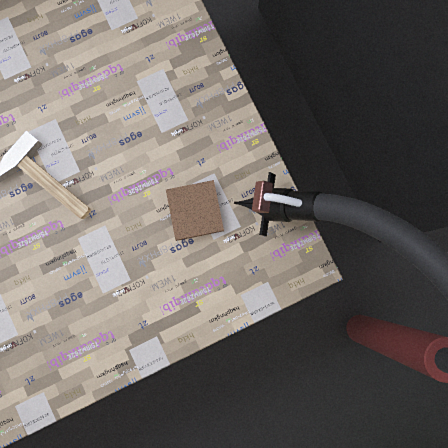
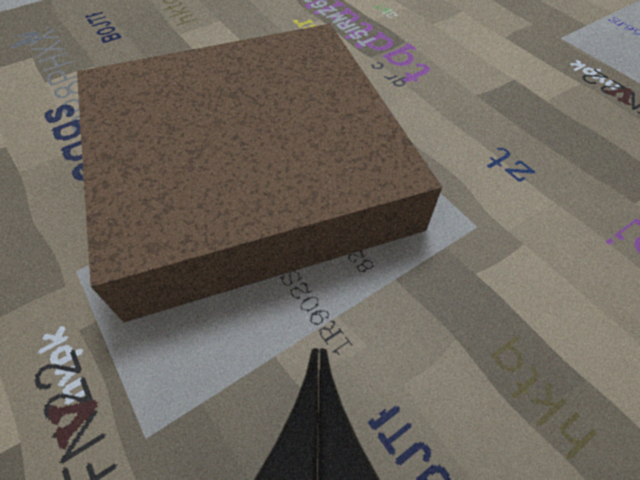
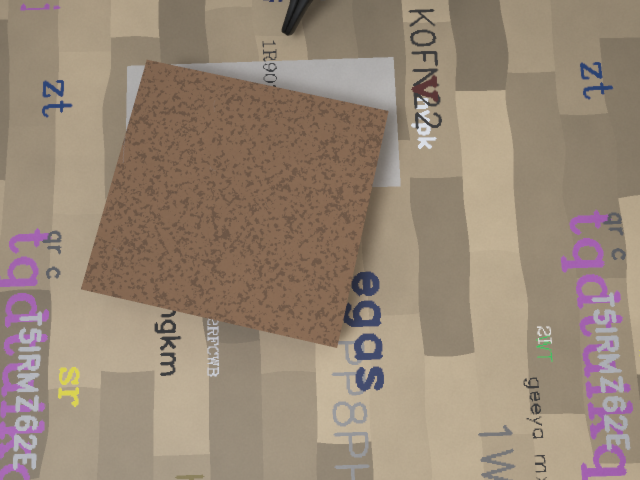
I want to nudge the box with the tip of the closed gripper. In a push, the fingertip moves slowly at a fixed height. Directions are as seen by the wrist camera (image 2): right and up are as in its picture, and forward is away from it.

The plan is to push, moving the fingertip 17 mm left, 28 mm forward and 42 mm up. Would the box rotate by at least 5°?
No

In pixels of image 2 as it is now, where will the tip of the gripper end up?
(271, 214)

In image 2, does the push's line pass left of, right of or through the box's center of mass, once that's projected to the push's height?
Through it
